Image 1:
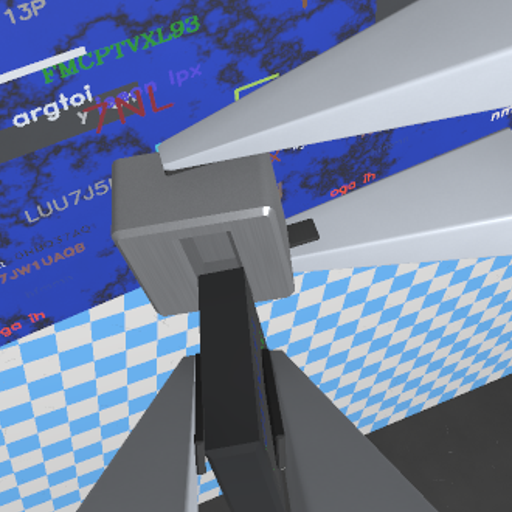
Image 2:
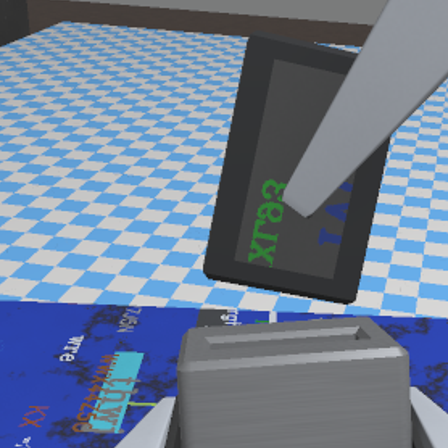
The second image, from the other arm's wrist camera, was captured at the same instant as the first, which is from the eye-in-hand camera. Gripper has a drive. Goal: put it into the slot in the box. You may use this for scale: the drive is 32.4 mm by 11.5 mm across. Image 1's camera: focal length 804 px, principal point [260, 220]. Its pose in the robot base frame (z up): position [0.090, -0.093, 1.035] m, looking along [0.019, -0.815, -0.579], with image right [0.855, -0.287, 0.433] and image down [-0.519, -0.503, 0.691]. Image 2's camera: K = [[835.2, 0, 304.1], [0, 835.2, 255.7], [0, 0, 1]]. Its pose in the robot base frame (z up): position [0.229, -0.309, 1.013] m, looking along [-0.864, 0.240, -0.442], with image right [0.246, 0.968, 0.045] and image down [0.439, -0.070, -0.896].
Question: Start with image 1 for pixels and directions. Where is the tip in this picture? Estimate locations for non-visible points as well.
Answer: [234, 309]
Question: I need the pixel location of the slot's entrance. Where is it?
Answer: [215, 270]
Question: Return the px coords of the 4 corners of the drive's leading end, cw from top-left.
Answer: [204, 274], [239, 267], [261, 341], [229, 347]
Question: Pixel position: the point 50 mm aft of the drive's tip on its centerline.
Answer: [247, 485]
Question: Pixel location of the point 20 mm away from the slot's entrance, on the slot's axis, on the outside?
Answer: [220, 338]
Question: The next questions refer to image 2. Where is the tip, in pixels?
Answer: [276, 288]
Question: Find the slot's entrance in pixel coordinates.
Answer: [285, 337]
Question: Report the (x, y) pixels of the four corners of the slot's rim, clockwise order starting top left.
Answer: [210, 337], [354, 327], [364, 337], [210, 348]
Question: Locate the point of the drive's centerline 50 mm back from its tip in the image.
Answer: [324, 56]
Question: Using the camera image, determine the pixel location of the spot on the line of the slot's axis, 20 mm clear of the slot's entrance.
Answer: [281, 247]
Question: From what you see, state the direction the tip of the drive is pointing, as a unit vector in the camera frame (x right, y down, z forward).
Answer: [-0.20, 0.97, 0.10]
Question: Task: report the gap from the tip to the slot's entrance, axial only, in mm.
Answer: 11.5 mm
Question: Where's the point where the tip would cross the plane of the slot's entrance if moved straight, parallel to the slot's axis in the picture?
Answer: [279, 341]
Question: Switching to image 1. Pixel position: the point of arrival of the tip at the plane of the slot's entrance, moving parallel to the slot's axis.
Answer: [231, 271]
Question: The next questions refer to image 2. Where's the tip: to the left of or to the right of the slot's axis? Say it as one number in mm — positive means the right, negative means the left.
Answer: -1.4
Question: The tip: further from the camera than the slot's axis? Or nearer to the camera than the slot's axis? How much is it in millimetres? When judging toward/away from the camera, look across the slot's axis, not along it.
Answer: Nearer, 4.1 mm
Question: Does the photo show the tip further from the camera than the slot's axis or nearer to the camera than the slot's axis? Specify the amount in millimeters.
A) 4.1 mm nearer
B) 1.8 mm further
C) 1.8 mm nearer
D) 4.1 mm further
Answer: A
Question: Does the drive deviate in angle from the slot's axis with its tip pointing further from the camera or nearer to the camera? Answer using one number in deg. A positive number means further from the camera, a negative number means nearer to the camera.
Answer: 1
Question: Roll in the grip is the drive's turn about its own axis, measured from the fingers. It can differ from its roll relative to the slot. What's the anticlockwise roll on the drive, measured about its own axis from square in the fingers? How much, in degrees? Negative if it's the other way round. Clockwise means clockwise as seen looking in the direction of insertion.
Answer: 10
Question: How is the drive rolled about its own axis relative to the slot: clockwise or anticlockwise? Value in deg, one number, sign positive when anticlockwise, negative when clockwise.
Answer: 1
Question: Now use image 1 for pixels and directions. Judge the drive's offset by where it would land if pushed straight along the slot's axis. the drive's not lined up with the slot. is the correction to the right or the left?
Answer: to the left
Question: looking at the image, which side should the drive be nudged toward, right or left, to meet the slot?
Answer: left
